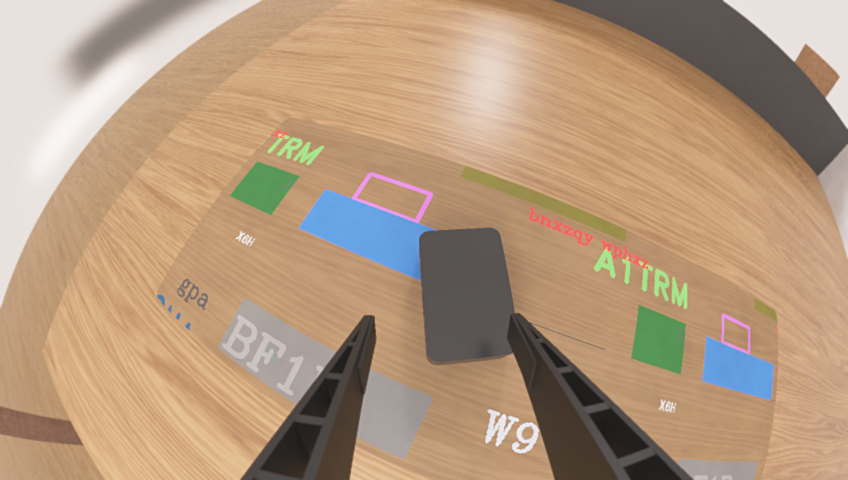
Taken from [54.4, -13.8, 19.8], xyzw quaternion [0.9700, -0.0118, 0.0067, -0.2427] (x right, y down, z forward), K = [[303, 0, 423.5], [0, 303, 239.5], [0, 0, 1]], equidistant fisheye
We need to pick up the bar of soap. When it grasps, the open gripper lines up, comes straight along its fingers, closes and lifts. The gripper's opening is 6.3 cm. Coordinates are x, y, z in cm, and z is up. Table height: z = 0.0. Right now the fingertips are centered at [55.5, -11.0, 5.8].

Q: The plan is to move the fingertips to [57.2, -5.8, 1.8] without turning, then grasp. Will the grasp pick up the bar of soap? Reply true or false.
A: true
